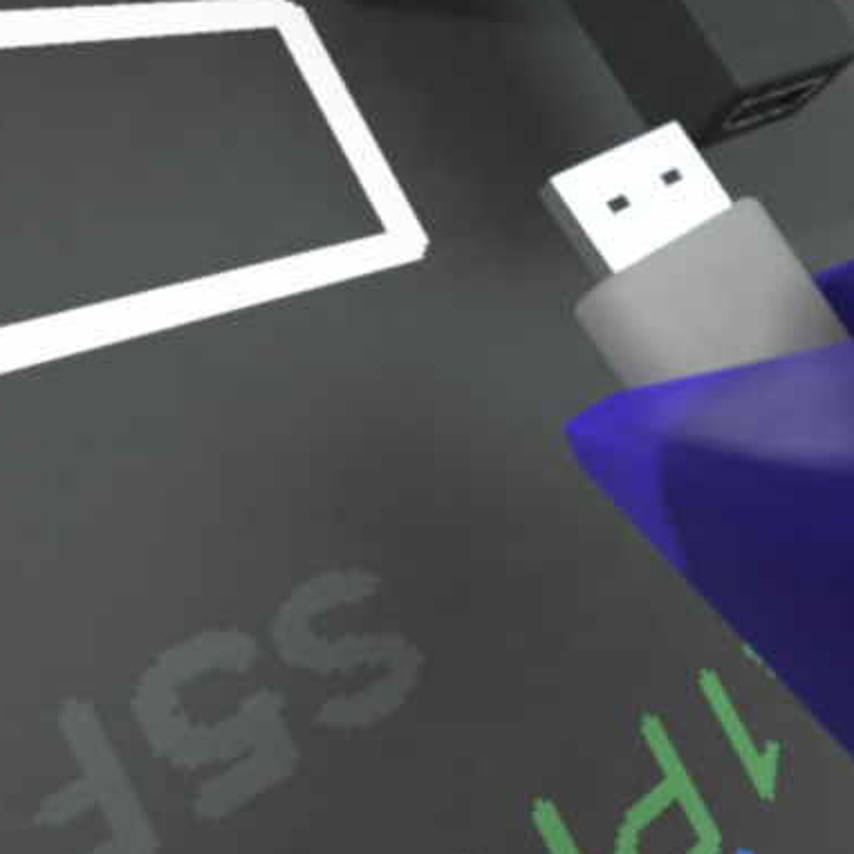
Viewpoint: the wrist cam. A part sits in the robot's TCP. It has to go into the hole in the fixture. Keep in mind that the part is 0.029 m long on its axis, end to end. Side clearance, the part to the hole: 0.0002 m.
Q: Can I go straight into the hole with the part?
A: No. Tilt the part's back end 3.6° closer to the camera, pivoting on its tip. Turn it 4.5° clockwise, as seen from its back end. Move the part 16.2 mm right and 28.4 mm farther from the camera. Then push it straight in.
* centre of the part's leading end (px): [604, 159]
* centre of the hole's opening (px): [770, 104]
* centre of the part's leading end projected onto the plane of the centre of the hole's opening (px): [589, 137]
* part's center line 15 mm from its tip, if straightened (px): [702, 310]
